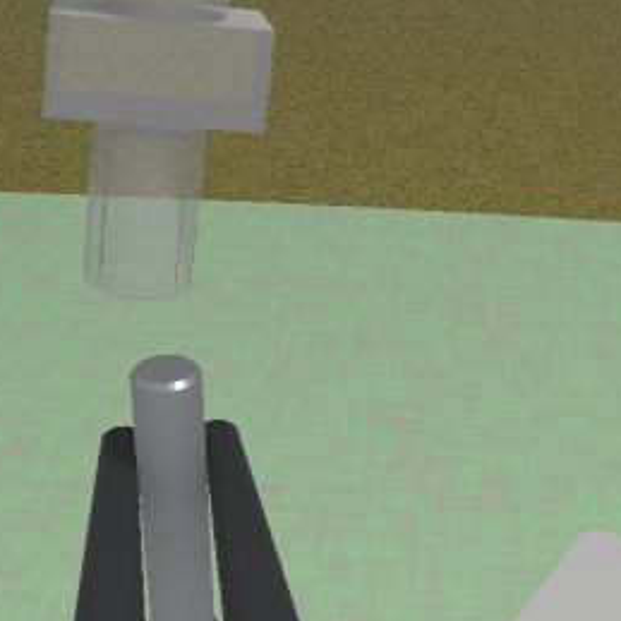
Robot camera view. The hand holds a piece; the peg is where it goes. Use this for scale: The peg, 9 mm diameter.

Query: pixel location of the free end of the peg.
[165, 368]
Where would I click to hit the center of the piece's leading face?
[137, 279]
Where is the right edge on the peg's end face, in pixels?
[195, 366]
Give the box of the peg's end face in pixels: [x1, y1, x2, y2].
[135, 354, 195, 383]
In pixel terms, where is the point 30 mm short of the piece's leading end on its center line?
[157, 39]
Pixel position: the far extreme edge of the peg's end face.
[164, 354]
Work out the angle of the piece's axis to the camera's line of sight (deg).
69.0°
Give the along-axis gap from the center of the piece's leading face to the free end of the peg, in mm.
9.8 mm
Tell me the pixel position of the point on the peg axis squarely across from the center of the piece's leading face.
[160, 296]
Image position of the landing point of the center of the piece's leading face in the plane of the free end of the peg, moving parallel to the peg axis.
[142, 349]
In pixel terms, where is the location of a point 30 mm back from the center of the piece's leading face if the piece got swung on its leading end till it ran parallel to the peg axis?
[121, 42]
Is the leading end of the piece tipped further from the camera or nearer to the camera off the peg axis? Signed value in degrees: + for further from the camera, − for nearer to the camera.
-3.2
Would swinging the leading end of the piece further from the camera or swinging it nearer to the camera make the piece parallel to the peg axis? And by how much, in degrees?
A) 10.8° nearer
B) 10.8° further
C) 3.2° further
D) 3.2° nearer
C
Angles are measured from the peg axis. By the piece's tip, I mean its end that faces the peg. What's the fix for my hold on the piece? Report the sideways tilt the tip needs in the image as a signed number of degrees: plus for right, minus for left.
8.1°
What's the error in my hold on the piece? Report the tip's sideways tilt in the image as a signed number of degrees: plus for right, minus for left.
-8.1°
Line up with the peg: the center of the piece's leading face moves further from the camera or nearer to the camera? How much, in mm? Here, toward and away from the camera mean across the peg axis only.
Nearer, 5.6 mm
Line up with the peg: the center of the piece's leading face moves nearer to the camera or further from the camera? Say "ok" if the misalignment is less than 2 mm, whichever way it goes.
Nearer
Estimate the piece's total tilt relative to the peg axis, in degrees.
8.7°
